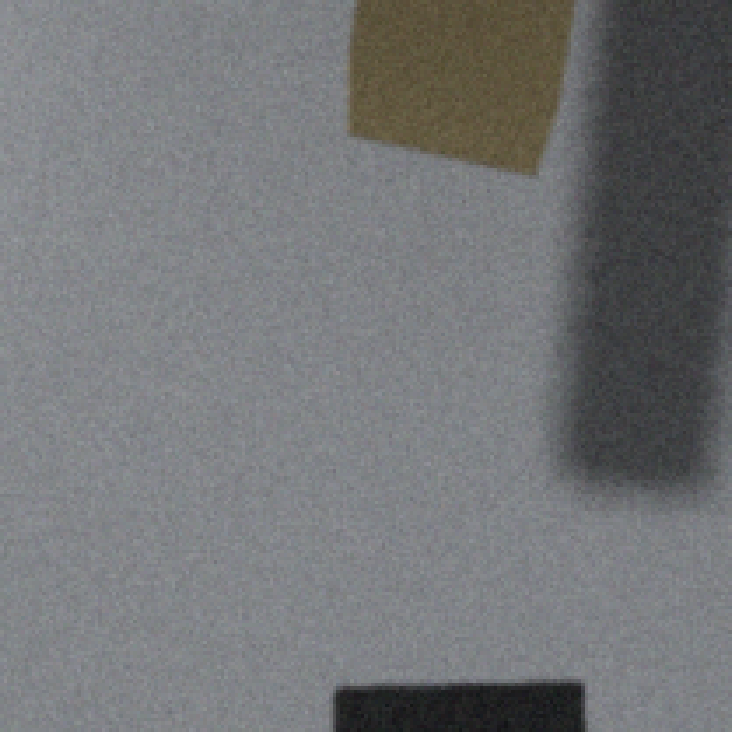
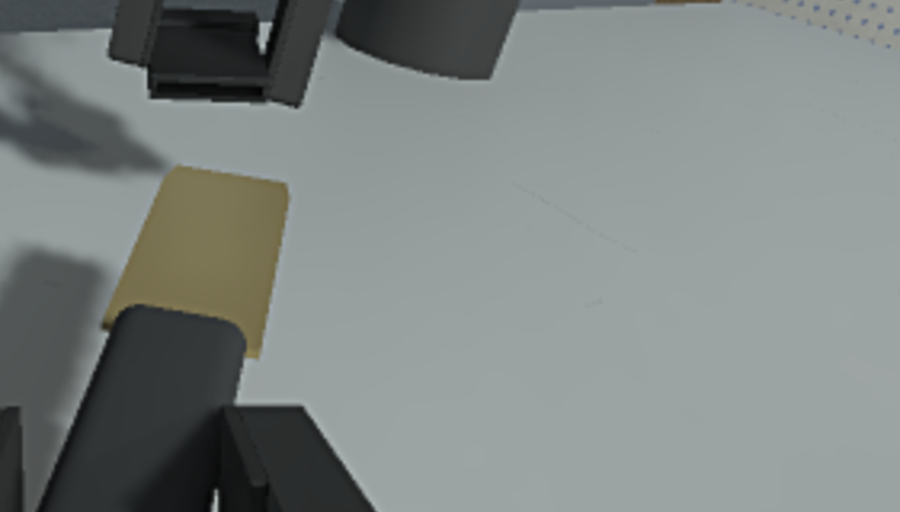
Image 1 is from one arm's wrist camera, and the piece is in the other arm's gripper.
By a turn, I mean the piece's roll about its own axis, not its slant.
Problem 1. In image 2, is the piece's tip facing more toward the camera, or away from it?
away

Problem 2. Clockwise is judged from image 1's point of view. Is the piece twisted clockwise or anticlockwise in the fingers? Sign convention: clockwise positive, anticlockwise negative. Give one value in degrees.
-6.2

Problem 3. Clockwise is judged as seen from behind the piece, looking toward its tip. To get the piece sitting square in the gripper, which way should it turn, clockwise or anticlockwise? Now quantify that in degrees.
6.2 degrees anticlockwise
